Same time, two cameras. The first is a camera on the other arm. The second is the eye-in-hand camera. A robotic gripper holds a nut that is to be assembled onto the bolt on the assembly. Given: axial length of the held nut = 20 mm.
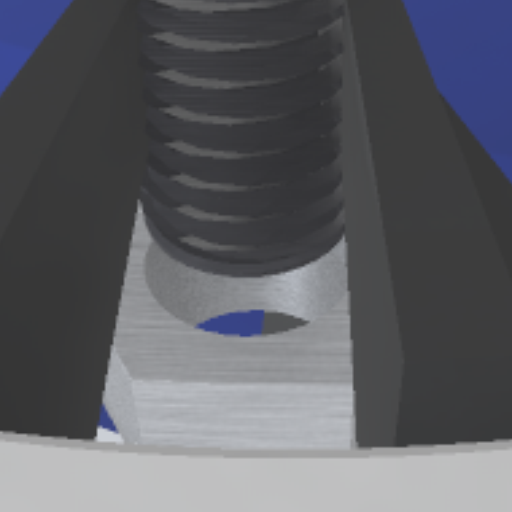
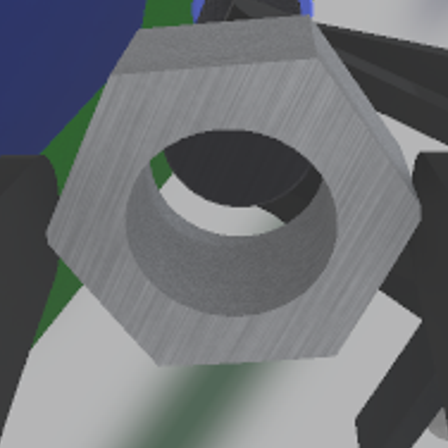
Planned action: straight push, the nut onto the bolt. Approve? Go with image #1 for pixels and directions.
Yes. It's lined up and straight, so push it straight on.
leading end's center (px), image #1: (249, 261)
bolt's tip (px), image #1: (248, 211)
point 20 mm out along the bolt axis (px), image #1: (252, 333)
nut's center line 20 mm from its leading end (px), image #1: (254, 372)
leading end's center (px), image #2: (237, 158)
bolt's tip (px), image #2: (239, 138)
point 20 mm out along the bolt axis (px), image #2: (233, 198)
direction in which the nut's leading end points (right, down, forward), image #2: [0.02, -0.31, 0.95]
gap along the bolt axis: 7.5 mm
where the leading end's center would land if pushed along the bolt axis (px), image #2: (239, 137)
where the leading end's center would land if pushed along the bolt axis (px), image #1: (247, 211)
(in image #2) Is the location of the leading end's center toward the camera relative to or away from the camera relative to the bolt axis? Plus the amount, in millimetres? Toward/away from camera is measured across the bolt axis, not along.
toward, 0.1 mm
